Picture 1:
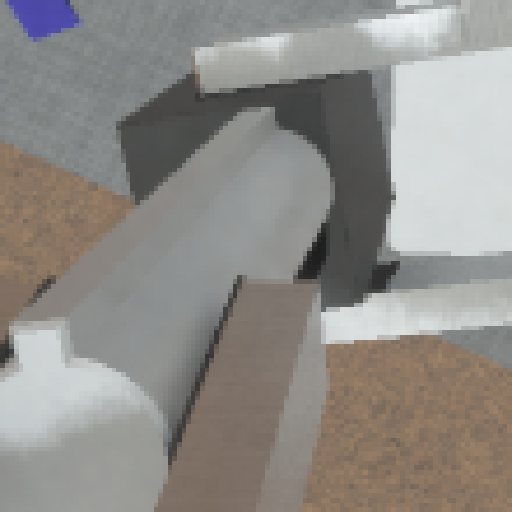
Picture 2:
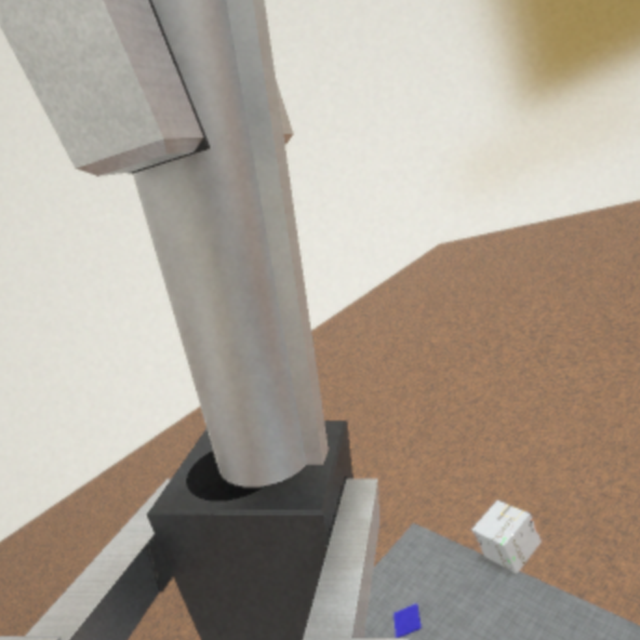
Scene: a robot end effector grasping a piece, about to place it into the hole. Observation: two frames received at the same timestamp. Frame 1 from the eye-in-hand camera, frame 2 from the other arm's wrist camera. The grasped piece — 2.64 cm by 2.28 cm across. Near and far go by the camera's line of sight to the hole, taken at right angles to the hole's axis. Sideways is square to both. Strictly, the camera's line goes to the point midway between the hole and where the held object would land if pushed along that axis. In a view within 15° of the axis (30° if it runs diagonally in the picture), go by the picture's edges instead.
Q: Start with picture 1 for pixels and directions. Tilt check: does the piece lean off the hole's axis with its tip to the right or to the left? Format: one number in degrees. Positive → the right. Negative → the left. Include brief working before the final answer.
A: Tip at (272, 187)
50 mm back along its center line: (195, 289)
If it were straight, that would be at (204, 284)
The difference has a component of 8.8 px to the left
At about 7.07 px/mm, that's 8.8 / 7.07 = 1.2 mm
Its tail end leans asin(1.2 / 50) = 1° that way, so its tip points to the right
So: 1
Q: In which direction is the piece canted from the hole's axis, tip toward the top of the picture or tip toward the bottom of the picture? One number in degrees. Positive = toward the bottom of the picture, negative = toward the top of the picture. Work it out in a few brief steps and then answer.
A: Tip at (272, 187)
50 mm back along its center line: (195, 289)
If it were straight, that would be at (204, 284)
The difference has a component of 4.4 px toward the bottom of the picture
At about 6.83 px/mm, that's 4.4 / 6.83 = 0.6 mm
Its tail end leans asin(0.6 / 50) = 1° that way, so its tip points toward the top of the picture
So: -1
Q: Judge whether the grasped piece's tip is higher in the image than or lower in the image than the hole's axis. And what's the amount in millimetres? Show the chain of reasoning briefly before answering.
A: Tip at (272, 187), hole at (265, 239)
Gap along the axis ≈ 7.9 mm
Pushed straight in, it lands at (279, 175)
Its miss has a component of 63.3 px toward the top of the picture
Scale that way ≈ 5.07 px/mm
Offset = 63.3 / 5.07 = 12.5 mm
So: Higher, 12.5 mm
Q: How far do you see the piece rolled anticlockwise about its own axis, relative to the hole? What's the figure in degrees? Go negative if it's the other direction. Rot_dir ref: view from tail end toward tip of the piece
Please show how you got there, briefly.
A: Across its tip, its midline runs from (260, 121) to (283, 251)
Matched to the hole, that would run from (258, 122) to (285, 251)
So it's rolled about 2° clockwise
So: -2
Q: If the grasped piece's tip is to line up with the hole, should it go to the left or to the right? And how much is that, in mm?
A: Left, 3.1 mm
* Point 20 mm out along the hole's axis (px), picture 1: (242, 275)
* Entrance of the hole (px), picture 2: (235, 468)
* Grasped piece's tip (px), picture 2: (267, 458)
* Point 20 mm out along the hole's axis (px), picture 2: (218, 407)
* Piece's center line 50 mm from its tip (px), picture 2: (222, 258)
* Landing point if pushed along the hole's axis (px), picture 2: (272, 482)
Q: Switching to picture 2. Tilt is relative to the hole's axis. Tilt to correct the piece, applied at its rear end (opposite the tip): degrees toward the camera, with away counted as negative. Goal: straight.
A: 2°
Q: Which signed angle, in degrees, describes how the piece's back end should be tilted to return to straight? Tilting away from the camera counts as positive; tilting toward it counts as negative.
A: -2°
